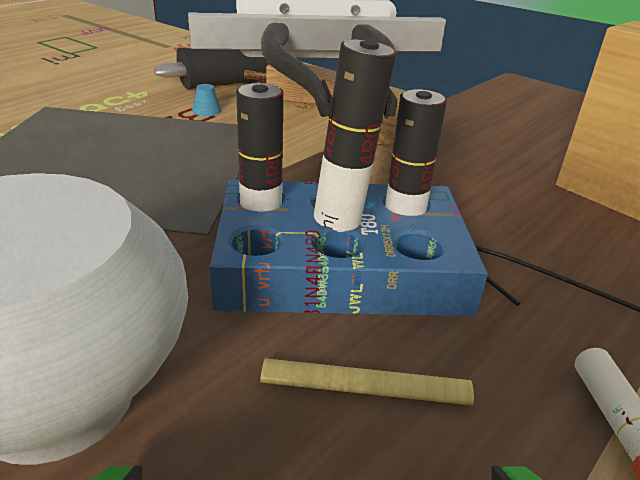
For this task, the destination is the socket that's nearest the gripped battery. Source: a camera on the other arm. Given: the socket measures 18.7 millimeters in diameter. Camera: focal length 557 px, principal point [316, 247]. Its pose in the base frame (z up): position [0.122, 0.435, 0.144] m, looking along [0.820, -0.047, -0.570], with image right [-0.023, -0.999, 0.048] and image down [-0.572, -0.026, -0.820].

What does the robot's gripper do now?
Swing the gripped battery's back end 5° to the left, pivoting on its tip. Shift the gripped battery 1 mm to the right and 3 mm nearer to the camera. Then guide it straight in.
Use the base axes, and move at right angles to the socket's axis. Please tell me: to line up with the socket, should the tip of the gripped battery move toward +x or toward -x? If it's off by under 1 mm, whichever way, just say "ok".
-x
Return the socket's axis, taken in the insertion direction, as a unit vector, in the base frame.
[0.00, 0.00, -1.00]
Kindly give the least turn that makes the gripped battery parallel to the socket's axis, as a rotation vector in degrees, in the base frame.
[-5, -1, 0]
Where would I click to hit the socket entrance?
[338, 241]
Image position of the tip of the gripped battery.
[337, 218]
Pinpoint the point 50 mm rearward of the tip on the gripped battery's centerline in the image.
[360, 92]
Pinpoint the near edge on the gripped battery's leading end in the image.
[335, 231]
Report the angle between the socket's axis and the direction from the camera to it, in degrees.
56°
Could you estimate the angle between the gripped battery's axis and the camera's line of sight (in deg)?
60°
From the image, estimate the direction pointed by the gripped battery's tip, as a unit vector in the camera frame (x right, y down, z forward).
[-0.14, 0.82, 0.55]
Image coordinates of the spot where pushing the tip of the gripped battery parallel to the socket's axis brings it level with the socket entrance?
[335, 237]
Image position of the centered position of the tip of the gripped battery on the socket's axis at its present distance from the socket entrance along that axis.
[339, 222]
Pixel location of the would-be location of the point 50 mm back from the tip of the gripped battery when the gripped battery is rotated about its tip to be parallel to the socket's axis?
[347, 91]
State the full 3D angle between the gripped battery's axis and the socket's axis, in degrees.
5°
